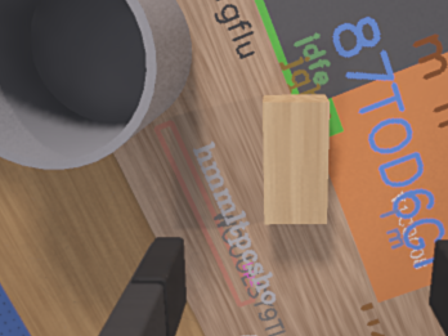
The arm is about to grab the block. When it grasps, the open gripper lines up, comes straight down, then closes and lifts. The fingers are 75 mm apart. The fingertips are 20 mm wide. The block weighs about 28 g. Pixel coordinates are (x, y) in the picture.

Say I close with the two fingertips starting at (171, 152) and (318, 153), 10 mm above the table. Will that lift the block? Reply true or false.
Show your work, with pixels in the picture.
Way in: a finger hits the block at (324, 139).
Answer: false
